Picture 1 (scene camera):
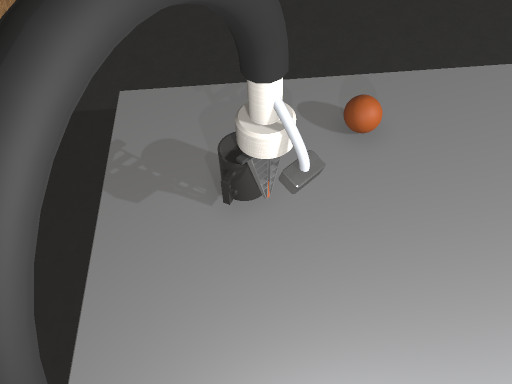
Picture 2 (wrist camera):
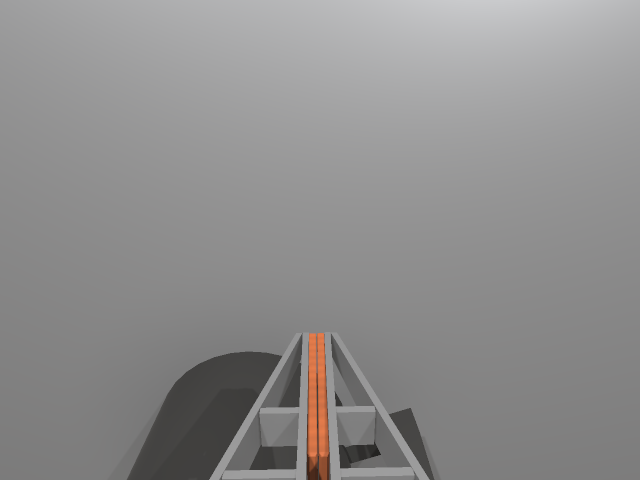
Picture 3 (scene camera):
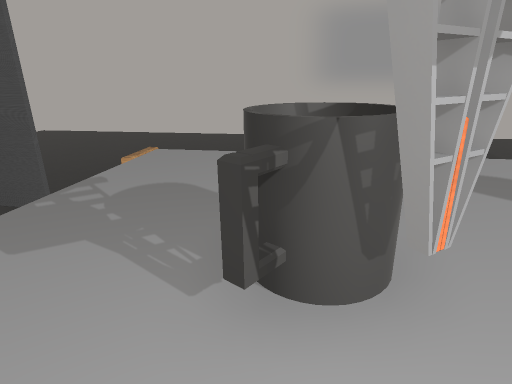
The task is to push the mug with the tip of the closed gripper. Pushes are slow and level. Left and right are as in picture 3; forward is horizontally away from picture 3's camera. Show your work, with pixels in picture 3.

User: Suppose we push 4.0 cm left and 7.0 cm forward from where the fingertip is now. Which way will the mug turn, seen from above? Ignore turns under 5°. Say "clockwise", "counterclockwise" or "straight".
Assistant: Center of mass: (314, 204)
Path: (429, 246) to (276, 178)
Looking along the push, its line passes 2.2 cm left of the center of mass.
Pushing on the left turns it clockwise.
Answer: clockwise
